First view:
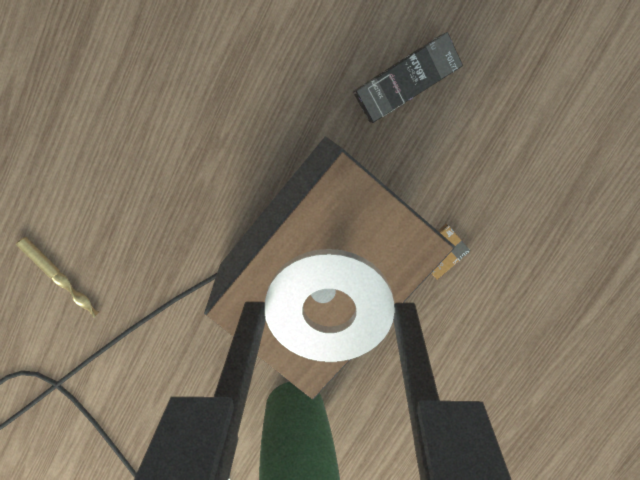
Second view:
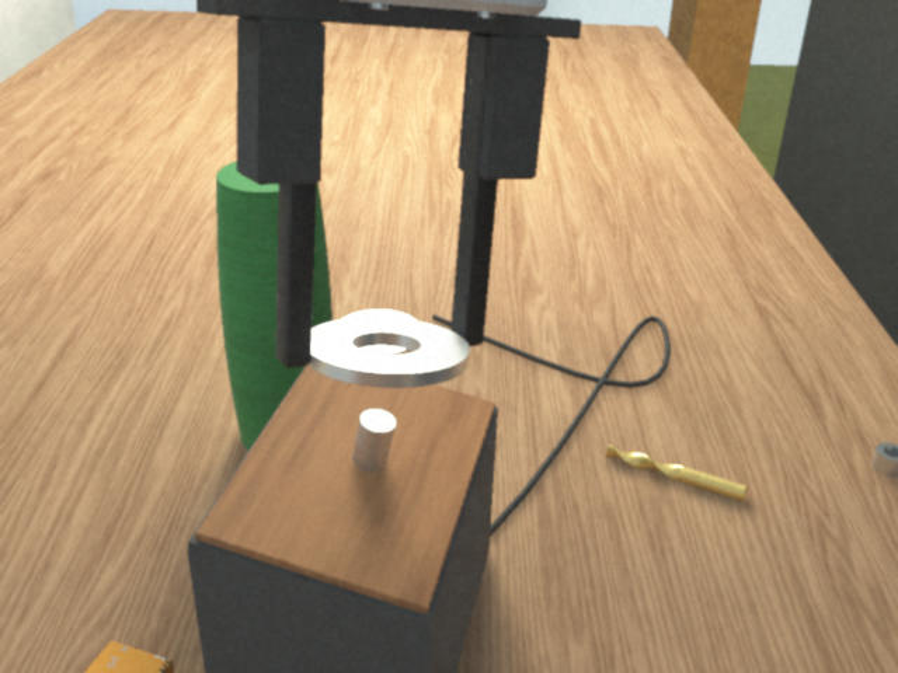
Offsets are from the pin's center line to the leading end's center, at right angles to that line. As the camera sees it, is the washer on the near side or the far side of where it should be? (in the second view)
the near side
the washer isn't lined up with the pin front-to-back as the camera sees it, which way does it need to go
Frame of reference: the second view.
back, away from the camera
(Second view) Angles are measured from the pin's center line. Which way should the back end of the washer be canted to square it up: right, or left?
It should be canted right.
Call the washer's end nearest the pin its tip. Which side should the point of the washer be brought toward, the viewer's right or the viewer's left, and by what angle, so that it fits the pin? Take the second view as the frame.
The viewer's left, 8°
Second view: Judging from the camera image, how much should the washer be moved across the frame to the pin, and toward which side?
1.7 mm toward the right
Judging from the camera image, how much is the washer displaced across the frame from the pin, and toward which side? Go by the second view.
1.7 mm toward the left
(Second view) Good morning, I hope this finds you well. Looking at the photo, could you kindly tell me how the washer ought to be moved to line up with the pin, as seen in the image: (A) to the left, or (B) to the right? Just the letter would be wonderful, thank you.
B
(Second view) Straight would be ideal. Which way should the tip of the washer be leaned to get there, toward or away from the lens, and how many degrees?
Away from the lens, 14°
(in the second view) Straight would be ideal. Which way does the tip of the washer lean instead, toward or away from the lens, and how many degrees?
Toward the lens, 14°
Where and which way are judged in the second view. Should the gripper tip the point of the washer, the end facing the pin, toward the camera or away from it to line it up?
Away from it
